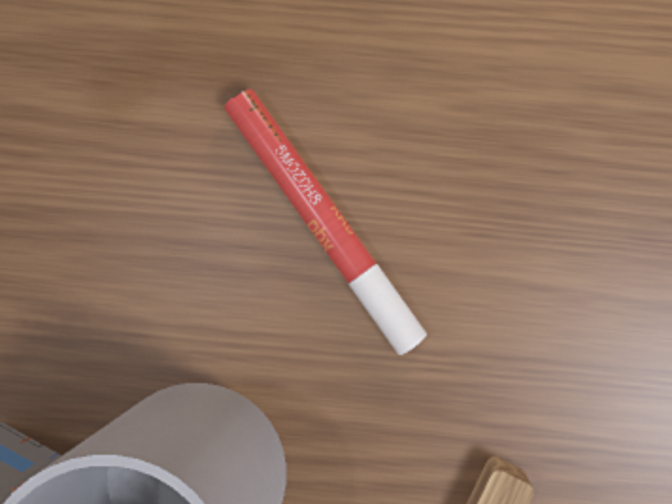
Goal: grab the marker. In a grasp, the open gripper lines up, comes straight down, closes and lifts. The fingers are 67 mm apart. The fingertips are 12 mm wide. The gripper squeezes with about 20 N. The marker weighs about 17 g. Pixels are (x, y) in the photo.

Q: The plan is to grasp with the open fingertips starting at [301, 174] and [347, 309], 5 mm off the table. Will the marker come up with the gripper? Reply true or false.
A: false
